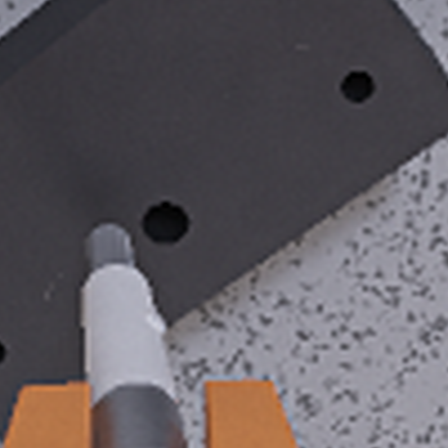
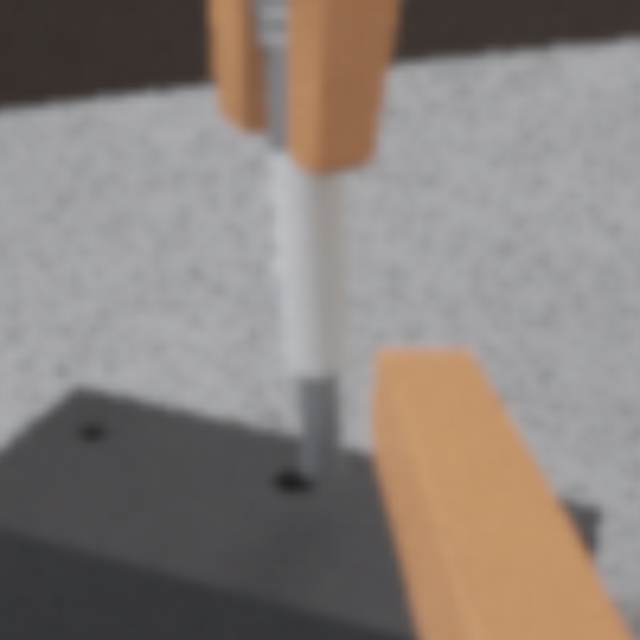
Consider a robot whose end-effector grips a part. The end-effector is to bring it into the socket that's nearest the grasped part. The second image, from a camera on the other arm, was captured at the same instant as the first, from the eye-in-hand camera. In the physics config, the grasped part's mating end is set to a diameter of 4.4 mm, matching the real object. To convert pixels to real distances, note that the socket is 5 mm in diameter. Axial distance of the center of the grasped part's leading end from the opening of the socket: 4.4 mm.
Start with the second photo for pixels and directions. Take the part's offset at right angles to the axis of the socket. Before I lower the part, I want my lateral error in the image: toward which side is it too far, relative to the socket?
The right.
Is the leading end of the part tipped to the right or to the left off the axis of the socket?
Right
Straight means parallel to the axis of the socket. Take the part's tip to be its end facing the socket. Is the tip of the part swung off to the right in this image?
Yes.
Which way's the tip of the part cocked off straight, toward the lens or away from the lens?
Toward
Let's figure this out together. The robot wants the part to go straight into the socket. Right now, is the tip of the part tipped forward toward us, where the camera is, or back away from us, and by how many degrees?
Forward toward us, 2 degrees.
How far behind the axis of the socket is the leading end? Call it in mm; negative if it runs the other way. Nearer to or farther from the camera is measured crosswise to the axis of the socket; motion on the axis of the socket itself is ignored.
-5
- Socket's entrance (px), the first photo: (165, 223)
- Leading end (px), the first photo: (108, 243)
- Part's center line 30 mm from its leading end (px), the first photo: (130, 386)
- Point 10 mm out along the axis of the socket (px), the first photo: (168, 267)
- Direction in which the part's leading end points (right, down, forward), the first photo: [-0.11, -0.53, 0.84]
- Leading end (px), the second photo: (322, 470)
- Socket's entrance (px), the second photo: (294, 482)
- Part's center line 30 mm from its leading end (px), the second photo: (309, 200)
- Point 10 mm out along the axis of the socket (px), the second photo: (297, 400)
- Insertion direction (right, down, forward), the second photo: [0.02, 0.88, 0.47]
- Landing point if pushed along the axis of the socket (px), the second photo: (320, 507)
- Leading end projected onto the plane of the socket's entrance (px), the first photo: (108, 224)
